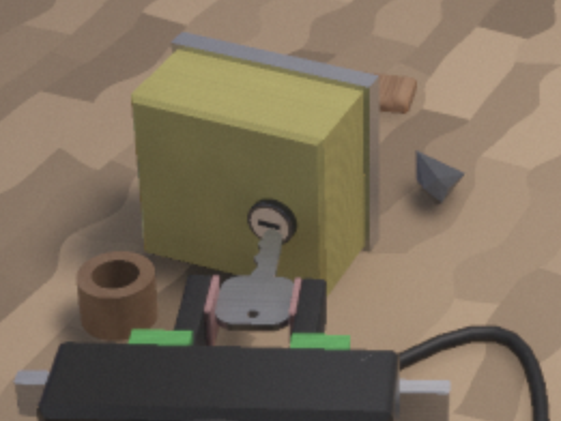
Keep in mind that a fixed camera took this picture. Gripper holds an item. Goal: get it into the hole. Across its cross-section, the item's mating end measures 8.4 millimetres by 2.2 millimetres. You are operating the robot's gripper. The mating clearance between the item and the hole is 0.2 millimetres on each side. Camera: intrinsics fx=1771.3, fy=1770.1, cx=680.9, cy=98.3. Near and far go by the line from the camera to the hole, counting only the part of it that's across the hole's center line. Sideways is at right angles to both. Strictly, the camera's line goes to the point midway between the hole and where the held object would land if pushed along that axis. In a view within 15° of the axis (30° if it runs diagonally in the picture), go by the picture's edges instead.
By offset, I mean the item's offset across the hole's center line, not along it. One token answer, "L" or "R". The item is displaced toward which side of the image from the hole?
R
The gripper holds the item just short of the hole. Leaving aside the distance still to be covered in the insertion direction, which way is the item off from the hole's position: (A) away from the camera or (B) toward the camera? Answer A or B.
B
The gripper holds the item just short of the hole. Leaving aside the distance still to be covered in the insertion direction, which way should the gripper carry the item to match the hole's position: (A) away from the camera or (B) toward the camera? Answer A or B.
A
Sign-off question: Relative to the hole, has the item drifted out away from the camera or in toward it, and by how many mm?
In toward the camera, 6.2 mm
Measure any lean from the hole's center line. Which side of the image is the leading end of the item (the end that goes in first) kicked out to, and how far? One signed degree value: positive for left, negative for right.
16°
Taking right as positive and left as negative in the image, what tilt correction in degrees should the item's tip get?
16°
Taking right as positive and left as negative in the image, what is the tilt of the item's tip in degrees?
-16°
